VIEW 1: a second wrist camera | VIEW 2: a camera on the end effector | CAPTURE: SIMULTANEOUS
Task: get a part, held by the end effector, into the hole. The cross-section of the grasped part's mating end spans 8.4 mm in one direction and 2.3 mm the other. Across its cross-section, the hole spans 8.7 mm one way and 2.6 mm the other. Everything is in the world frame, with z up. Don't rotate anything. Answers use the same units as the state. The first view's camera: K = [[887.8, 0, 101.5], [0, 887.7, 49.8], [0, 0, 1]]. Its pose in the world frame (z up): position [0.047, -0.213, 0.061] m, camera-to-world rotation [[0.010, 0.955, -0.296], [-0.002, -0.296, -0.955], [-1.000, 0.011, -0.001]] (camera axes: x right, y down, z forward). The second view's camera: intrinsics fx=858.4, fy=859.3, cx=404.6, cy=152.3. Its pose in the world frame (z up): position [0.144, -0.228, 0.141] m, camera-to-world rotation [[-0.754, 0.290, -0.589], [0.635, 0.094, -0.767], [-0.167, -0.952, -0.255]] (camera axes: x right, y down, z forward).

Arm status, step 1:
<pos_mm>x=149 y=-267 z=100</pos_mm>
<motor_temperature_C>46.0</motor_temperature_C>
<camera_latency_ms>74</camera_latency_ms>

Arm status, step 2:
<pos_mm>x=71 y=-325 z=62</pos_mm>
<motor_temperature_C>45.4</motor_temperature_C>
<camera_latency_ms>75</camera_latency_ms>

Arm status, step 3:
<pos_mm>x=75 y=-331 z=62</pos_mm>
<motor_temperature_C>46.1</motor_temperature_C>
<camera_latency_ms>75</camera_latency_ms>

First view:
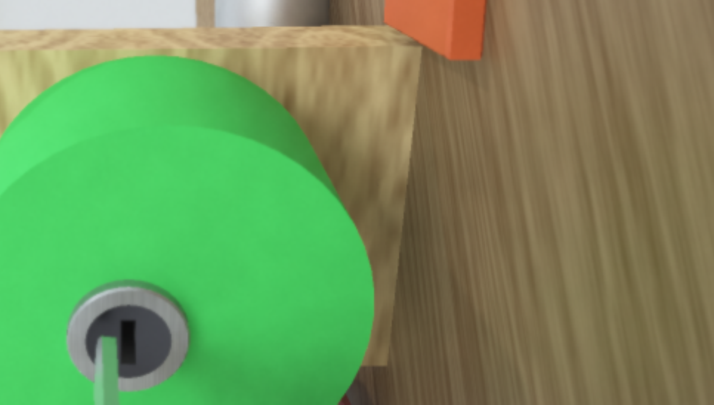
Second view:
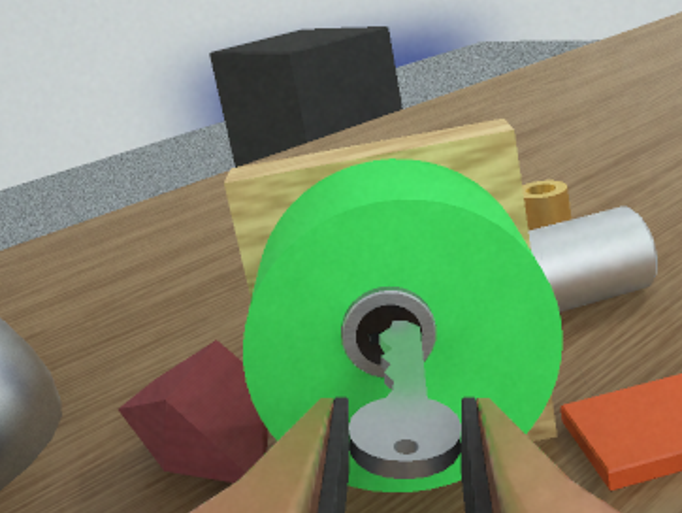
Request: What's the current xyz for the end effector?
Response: x=75 y=-331 z=62
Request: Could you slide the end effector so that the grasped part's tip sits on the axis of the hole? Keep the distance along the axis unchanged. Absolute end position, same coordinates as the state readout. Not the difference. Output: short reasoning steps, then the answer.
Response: Now at x=75 y=-331 z=62
Move by x=2 y=-1 z=-4
x: 75 + 2 = 77
y: -331 - 1 = -332
z: 62 - 4 = 58
So: x=77 y=-332 z=58
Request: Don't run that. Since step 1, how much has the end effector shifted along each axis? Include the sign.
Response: x=-74 y=-64 z=-38
